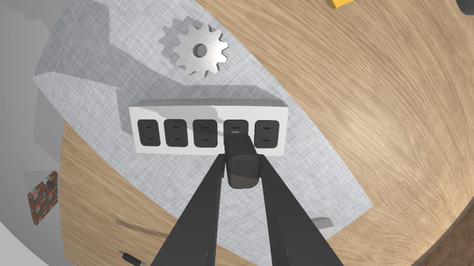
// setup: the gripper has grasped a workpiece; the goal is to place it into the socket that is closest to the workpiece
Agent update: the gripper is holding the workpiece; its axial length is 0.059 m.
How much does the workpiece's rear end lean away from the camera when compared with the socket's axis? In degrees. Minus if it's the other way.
0

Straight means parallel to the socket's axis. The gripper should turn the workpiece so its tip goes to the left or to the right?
So the tip goes to the right.

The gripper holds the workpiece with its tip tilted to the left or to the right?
The tip is tilted to the left.
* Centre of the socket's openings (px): (235, 134)
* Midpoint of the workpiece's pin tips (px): (235, 138)
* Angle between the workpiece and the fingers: 6°
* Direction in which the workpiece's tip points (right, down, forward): [-0.11, -0.38, 0.92]

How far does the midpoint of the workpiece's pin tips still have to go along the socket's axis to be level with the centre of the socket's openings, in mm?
Unclear from this far: about 0 to 18 mm. A closer look would settle it.
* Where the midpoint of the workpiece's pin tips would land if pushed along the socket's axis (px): (235, 134)
